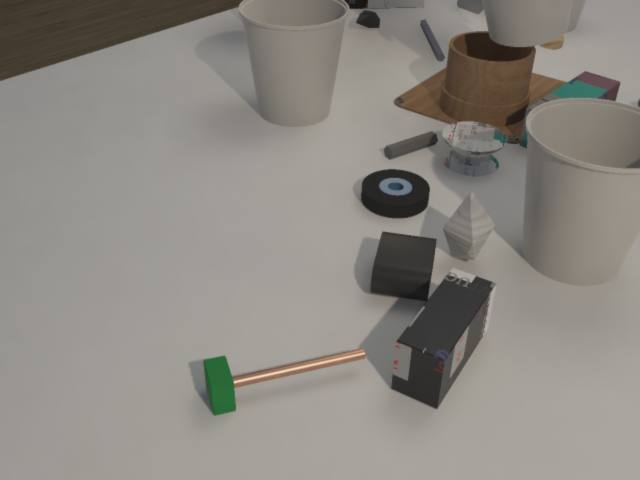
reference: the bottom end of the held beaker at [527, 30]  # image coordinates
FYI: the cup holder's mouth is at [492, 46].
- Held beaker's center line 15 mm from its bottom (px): [527, 9]
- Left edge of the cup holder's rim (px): [453, 42]
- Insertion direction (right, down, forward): [-0.02, 0.81, 0.59]
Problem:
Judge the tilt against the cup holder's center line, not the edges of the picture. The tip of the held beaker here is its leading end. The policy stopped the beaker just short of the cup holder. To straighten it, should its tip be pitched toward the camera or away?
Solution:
Its tip should be pitched toward the camera.
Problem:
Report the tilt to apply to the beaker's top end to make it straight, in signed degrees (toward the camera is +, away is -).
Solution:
-5°
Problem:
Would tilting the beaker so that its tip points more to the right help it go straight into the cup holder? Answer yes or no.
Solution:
no
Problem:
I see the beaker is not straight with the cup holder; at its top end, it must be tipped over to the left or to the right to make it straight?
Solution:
It must be tipped to the right.
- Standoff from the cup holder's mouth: 14.2 mm
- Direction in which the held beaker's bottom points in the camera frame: [0.19, 0.78, 0.60]
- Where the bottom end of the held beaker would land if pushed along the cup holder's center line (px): [524, 49]
